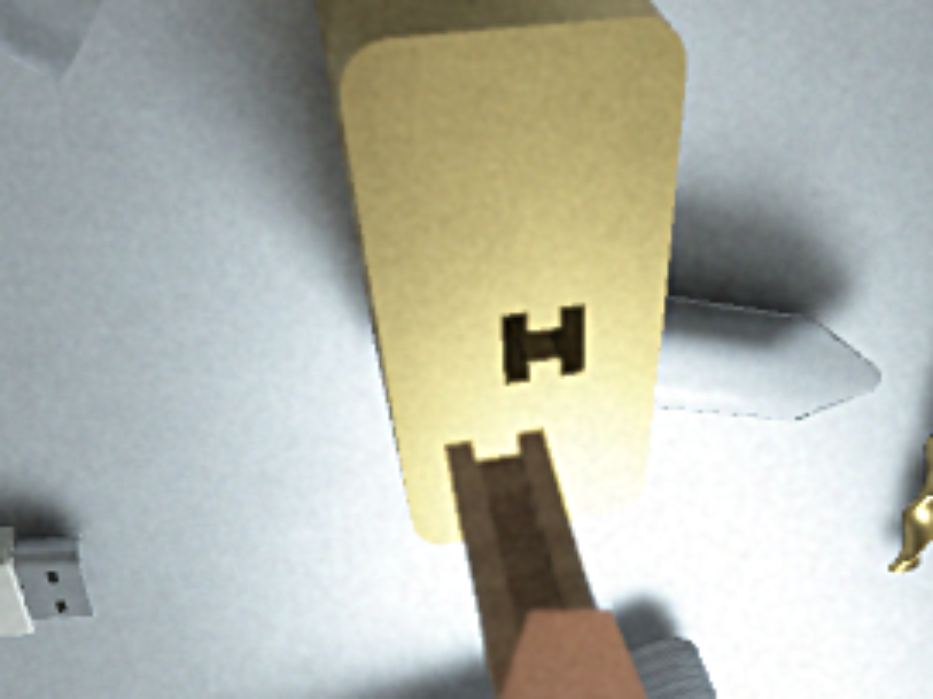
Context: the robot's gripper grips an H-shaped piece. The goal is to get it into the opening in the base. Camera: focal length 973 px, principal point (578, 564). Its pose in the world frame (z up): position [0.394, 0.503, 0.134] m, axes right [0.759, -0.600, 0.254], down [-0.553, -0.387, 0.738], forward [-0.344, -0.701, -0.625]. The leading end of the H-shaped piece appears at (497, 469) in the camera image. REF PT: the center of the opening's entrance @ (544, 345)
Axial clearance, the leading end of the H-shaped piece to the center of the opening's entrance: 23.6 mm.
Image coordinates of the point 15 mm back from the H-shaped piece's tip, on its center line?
(527, 585)
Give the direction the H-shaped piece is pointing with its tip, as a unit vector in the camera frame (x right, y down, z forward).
[-0.23, -0.77, 0.60]
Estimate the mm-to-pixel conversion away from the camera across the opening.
6.7
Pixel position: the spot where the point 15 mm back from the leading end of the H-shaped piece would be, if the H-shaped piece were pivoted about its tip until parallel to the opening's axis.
(530, 581)
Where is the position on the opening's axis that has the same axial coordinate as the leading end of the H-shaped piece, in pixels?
(596, 479)
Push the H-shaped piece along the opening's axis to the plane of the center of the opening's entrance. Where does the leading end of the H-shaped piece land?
(456, 330)
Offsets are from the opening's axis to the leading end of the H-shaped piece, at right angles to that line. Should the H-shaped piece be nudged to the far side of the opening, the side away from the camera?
Yes
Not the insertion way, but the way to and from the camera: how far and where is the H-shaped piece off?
6.1 mm too close to the camera
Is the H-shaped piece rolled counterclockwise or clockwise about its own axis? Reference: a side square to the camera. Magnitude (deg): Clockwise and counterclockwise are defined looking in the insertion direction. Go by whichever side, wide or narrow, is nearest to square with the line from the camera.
clockwise, 6°
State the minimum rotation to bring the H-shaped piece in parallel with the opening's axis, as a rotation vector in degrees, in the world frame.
[-1, 2, 0]
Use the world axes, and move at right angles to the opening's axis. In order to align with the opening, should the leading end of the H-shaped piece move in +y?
no
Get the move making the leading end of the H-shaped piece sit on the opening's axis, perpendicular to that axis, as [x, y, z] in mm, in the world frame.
[5.6, -9.6, 0.0]
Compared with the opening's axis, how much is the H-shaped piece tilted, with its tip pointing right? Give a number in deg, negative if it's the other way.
+2
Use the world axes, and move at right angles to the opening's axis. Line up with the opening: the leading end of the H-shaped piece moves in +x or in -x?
+x
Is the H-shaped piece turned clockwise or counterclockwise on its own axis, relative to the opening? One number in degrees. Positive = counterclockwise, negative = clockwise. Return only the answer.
+2
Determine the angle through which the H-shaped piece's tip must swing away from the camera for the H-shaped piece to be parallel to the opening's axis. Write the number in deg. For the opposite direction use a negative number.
+2
